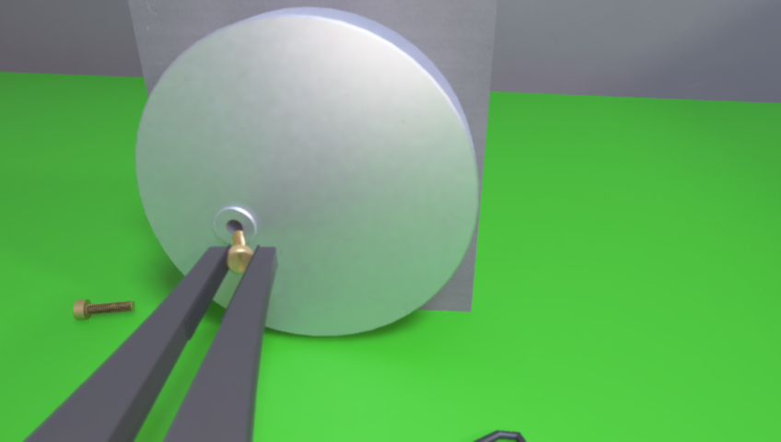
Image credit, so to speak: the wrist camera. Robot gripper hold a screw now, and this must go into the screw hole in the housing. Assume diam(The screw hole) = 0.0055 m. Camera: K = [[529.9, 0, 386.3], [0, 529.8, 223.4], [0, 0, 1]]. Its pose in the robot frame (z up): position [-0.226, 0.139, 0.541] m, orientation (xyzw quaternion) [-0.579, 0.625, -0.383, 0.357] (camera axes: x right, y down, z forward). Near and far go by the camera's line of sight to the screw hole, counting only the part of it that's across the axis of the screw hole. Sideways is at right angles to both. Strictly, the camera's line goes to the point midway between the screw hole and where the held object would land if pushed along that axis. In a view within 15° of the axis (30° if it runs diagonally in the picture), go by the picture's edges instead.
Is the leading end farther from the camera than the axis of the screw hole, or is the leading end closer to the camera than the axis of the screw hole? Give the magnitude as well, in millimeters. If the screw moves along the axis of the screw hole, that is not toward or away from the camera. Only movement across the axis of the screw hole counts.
1 mm farther

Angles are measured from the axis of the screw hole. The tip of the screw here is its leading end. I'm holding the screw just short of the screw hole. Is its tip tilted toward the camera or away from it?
Away from the camera.

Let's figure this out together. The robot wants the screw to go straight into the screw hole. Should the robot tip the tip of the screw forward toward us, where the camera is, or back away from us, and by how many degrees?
Forward toward us, 18 degrees.

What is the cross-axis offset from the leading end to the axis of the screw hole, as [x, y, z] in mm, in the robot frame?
[0.3, 1.7, 1.9]

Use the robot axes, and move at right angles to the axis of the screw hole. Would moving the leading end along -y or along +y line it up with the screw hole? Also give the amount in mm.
2 mm +y

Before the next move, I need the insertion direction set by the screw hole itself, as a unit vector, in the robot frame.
[0.99, -0.15, 0.00]

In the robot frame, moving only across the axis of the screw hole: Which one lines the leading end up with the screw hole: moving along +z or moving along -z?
+z

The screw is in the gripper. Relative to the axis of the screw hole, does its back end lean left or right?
Right

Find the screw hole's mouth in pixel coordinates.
[234, 227]

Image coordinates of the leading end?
[238, 236]

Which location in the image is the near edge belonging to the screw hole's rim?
[238, 221]

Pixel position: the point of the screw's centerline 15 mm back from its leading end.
[239, 254]

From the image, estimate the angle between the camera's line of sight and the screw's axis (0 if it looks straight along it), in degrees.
21

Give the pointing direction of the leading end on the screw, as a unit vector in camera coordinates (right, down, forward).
[-0.28, -0.34, 0.90]

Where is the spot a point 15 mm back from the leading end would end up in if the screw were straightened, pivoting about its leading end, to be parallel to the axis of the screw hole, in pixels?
[221, 260]

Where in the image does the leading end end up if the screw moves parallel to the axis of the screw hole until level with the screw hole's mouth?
[240, 232]

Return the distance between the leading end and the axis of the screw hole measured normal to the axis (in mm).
3
